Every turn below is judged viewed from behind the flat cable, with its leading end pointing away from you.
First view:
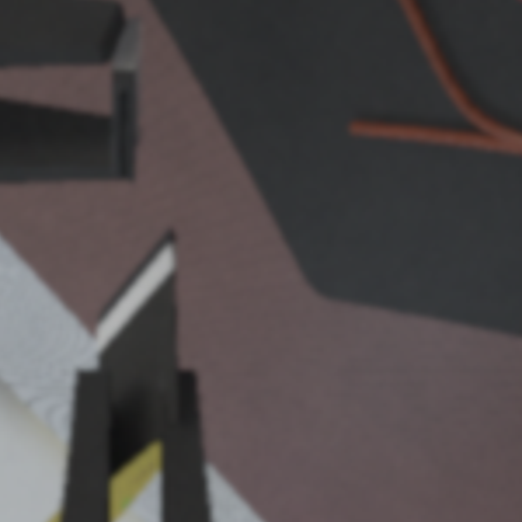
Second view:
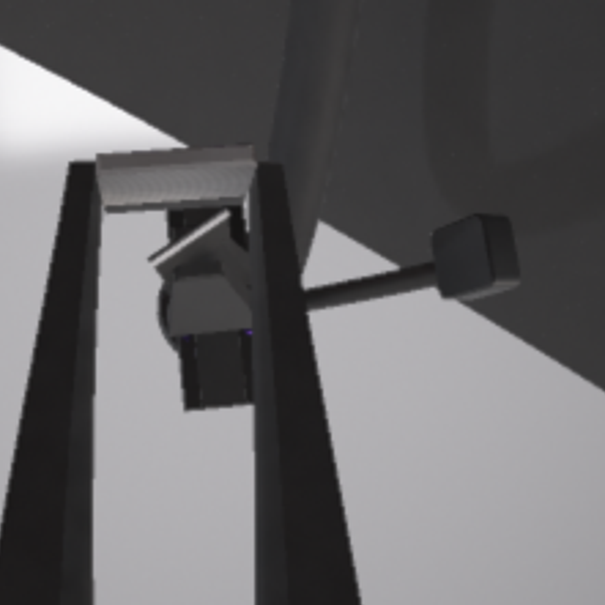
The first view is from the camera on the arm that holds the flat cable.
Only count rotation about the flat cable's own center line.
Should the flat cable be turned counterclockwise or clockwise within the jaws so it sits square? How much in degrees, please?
Counterclockwise, 29 deg

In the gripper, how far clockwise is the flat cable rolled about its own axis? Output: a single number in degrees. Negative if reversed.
29
